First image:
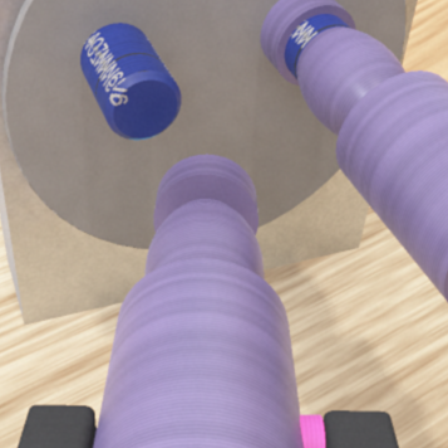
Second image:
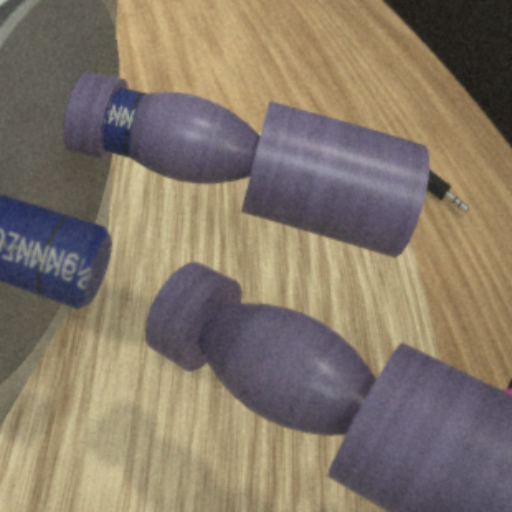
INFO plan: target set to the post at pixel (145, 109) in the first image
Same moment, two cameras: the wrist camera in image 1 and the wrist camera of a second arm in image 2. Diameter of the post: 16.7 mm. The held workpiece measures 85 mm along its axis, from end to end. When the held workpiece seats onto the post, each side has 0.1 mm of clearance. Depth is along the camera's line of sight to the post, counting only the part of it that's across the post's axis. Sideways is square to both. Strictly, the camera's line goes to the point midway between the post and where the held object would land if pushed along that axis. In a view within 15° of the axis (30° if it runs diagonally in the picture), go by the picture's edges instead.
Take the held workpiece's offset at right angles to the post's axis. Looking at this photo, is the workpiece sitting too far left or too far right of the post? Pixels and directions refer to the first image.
It's sitting too far right.
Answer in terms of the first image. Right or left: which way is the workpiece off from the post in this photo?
It's off to the right.
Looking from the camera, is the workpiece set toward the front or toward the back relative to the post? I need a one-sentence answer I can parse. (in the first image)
It is set toward the back.
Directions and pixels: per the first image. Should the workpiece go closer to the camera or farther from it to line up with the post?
Closer
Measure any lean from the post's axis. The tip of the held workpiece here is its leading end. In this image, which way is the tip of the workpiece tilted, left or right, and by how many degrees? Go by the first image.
Right, 14 degrees
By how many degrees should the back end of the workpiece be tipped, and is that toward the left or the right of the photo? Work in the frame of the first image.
14°, toward the right.
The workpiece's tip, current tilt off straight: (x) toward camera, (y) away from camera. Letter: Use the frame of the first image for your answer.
y
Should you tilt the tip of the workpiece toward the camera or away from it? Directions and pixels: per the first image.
toward
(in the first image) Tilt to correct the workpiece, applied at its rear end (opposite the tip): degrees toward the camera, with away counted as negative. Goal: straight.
-21°
